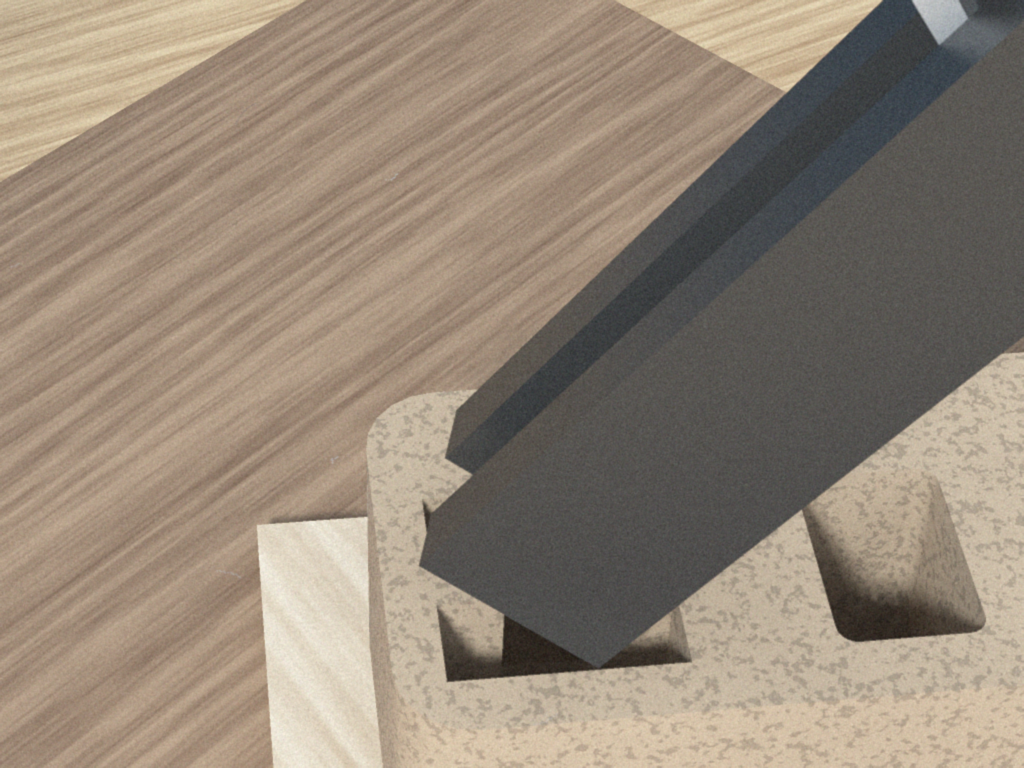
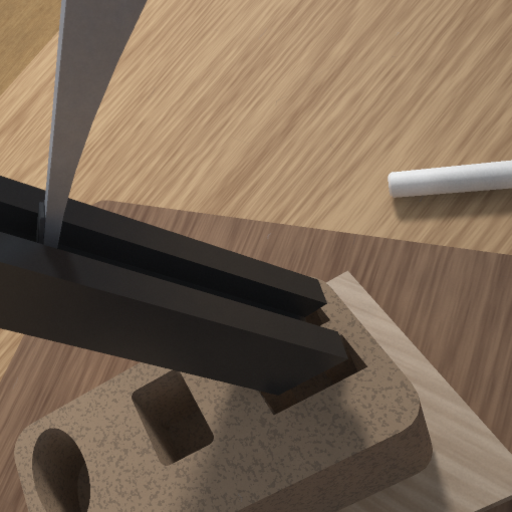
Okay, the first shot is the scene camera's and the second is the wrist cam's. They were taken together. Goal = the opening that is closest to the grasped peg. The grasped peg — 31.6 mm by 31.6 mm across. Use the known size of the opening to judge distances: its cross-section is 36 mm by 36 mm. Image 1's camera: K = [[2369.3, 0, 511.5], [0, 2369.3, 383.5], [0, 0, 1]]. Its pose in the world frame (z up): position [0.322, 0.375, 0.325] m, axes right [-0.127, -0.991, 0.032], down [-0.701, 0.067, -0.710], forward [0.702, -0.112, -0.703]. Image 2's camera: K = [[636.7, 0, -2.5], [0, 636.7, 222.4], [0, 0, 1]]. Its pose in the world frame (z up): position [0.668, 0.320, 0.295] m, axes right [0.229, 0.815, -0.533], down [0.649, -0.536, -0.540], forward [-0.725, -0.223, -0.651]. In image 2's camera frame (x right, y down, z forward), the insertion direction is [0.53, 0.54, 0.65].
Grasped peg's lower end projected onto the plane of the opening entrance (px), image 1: (523, 575)
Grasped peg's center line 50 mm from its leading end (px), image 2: (187, 306)
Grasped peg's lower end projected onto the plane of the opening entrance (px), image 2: (303, 347)
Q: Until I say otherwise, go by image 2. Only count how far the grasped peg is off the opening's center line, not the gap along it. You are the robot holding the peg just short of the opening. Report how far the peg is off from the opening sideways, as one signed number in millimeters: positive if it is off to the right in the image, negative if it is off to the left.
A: +4.4 mm
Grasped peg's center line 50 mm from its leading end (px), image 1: (735, 354)
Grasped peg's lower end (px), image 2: (298, 337)
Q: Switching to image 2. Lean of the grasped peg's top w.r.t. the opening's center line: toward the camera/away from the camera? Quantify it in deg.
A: Away, 6.0 deg
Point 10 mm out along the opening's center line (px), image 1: (556, 533)
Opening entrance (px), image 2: (291, 351)
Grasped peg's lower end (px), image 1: (526, 536)
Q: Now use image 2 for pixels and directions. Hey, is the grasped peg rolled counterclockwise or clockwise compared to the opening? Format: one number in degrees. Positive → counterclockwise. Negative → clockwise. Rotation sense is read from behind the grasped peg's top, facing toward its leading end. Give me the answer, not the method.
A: -16.1
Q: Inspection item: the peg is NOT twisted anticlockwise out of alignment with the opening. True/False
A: True
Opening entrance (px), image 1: (553, 578)
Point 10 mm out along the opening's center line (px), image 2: (285, 340)
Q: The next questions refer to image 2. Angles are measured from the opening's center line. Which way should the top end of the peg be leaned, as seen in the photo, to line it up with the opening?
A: Right
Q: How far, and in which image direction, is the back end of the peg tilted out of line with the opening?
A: 32.1° to the left
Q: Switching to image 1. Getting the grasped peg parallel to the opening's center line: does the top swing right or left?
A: Left
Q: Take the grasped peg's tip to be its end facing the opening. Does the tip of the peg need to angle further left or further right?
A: Further right
